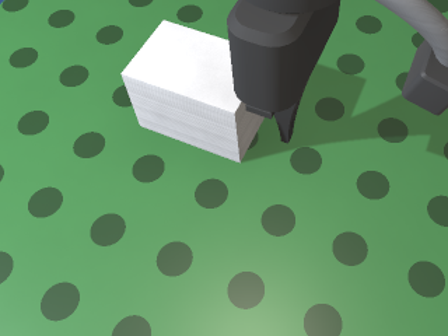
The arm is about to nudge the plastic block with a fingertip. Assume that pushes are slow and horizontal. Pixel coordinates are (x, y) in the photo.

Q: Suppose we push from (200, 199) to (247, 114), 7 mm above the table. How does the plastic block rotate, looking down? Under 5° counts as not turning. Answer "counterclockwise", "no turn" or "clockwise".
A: counterclockwise
